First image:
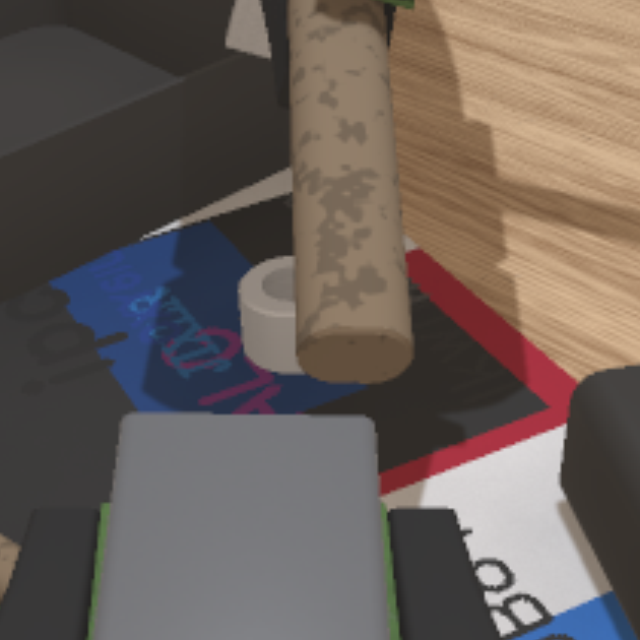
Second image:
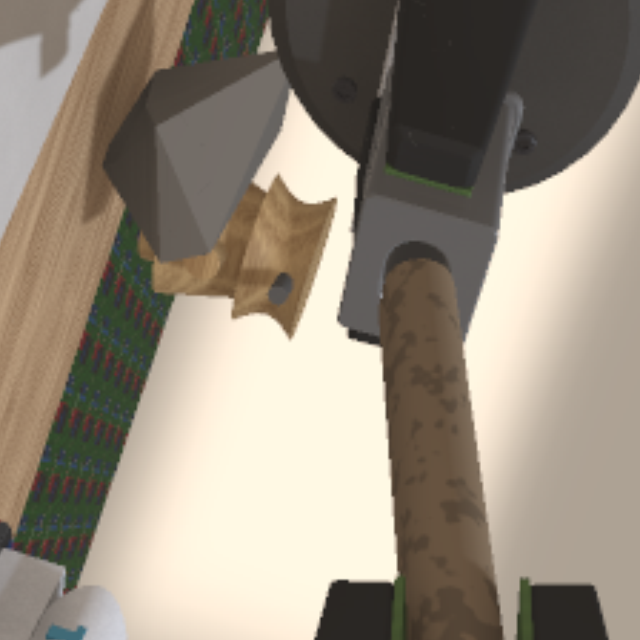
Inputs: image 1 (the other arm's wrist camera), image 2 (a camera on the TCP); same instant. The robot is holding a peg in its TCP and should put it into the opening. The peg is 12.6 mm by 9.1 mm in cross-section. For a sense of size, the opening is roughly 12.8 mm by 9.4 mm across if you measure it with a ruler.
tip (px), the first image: (355,359)
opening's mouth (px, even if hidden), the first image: (247,488)
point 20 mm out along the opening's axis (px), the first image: (251,355)
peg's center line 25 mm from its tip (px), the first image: (345,193)
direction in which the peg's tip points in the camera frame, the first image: [0.00, 0.86, -0.51]
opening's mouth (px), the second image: (414,280)
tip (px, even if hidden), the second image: (415,297)
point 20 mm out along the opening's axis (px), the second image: (397,365)
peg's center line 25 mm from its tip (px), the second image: (430,435)
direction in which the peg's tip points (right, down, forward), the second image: [-0.08, -0.79, 0.61]
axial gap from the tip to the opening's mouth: 20 mm
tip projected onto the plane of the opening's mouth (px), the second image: (431,215)
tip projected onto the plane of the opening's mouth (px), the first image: (362,490)
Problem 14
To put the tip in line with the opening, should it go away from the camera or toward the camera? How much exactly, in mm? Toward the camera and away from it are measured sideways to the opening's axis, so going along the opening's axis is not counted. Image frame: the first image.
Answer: toward, 1 mm
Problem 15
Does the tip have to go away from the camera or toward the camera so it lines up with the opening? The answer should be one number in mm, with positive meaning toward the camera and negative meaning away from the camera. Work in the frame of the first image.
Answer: 1
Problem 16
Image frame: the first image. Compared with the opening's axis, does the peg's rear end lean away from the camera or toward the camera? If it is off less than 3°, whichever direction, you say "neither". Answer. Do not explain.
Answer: toward
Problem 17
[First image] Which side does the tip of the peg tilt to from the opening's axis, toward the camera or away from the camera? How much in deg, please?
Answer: away, 11°
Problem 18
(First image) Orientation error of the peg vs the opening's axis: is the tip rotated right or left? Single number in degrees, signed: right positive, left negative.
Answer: 1
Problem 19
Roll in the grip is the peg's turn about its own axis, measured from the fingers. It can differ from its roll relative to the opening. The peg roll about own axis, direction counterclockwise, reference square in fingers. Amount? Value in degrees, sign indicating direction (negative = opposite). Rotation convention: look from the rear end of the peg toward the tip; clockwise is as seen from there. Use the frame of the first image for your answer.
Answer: -12
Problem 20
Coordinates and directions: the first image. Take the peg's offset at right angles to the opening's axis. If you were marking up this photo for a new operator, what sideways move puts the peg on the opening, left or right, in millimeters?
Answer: Left, 11 mm
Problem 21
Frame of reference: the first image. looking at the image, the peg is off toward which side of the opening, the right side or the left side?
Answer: the right side
